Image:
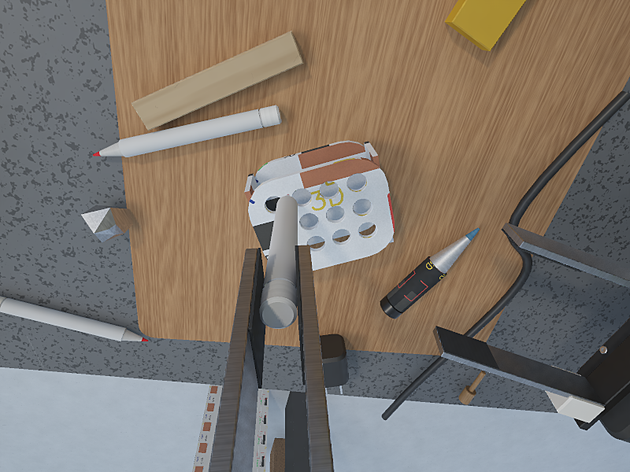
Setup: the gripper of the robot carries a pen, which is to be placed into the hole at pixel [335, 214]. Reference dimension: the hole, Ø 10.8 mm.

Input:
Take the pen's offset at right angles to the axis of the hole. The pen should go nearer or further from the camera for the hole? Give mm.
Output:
Further, 18.4 mm.
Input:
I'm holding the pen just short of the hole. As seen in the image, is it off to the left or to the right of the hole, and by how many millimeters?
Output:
To the left, 24.6 mm
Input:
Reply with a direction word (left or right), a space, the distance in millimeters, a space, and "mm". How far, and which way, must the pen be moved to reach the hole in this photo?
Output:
right 24.6 mm
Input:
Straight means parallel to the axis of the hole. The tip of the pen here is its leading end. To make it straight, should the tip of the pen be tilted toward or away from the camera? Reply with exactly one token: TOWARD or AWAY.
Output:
TOWARD
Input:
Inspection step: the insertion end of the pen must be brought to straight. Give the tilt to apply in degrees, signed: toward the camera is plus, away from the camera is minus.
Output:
8°
